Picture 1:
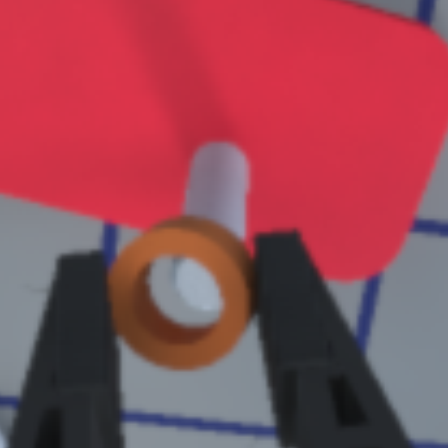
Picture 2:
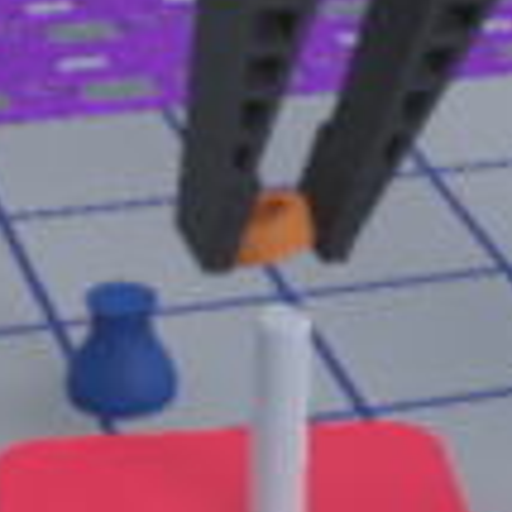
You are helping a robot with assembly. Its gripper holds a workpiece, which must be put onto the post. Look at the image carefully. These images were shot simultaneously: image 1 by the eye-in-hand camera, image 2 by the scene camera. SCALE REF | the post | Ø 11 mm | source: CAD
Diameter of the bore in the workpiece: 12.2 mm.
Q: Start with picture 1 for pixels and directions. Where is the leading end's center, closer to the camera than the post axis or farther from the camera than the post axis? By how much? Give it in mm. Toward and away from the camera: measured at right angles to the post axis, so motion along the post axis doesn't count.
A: Closer, 6 mm
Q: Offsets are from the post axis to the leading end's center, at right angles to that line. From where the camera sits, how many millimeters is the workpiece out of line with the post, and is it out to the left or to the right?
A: 2 mm, to the left
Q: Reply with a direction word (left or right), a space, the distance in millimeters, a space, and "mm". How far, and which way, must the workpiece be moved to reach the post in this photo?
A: right 2 mm
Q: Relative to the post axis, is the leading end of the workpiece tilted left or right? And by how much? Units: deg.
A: Right, 12 degrees
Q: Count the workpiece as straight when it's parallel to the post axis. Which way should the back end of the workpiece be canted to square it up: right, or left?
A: It should be canted right.
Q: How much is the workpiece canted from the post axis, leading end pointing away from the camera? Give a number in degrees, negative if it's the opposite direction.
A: +10
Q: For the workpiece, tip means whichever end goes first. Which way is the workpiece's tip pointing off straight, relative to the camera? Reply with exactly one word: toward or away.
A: away
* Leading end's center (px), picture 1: (191, 284)
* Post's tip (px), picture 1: (206, 280)
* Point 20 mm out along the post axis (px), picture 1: (198, 350)
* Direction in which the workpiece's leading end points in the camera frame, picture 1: [0.20, -0.30, 0.93]
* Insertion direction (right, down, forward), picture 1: [0.01, -0.50, 0.87]
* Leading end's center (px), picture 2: (266, 247)
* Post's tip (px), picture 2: (282, 317)
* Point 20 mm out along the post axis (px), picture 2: (285, 227)
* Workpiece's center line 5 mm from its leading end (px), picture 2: (260, 224)
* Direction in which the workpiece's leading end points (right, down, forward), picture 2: [0.19, 0.90, 0.40]
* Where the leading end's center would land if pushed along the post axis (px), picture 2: (264, 304)
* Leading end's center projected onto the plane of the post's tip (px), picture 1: (197, 243)
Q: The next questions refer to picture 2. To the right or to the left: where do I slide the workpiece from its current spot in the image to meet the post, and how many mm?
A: To the right, 4 mm
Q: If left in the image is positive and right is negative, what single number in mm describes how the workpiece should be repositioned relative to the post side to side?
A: -4 mm
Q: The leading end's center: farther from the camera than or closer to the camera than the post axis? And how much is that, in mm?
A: Farther, 5 mm
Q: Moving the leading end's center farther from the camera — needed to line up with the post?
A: No
